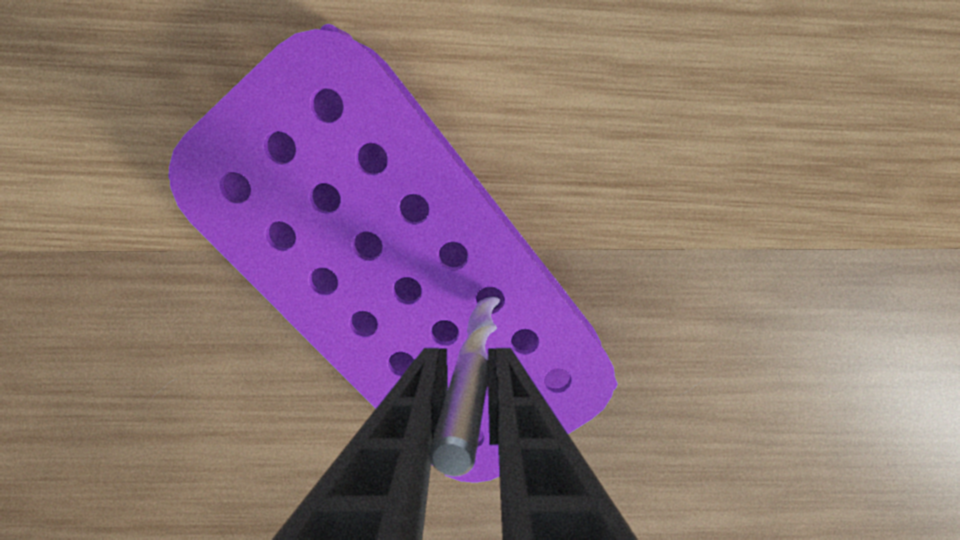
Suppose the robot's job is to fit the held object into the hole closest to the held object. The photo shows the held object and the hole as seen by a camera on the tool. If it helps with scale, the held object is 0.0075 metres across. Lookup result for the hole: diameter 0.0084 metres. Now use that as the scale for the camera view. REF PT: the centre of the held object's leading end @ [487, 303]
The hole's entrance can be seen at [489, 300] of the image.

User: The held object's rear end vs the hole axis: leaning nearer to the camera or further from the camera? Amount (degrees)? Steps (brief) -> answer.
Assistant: Leading end at [487, 303]
50 mm back along its center line: [465, 400]
If it were straight, that would be at [490, 405]
The difference has a component of 6.0 px nearer to the camera
At about 4.53 px/mm, that's 6.0 / 4.53 = 1.3 mm
Its rear end leans asin(1.3 / 50) = 1° that way, so its leading end points further from the camera
=> 1° nearer

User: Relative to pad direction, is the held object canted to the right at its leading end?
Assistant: Yes

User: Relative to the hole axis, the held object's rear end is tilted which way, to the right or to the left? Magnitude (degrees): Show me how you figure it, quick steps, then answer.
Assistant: Leading end at [487, 303]
50 mm back along its center line: [465, 400]
If it were straight, that would be at [490, 405]
The difference has a component of 25.5 px to the left
At about 5.27 px/mm, that's 25.5 / 5.27 = 4.8 mm
Its rear end leans asin(4.8 / 50) = 6° that way, so its leading end points to the right
=> 6° left
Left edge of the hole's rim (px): [475, 300]
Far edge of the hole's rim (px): [490, 313]
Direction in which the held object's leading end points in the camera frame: [0.10, -0.30, 0.95]
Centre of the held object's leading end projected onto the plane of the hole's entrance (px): [487, 300]
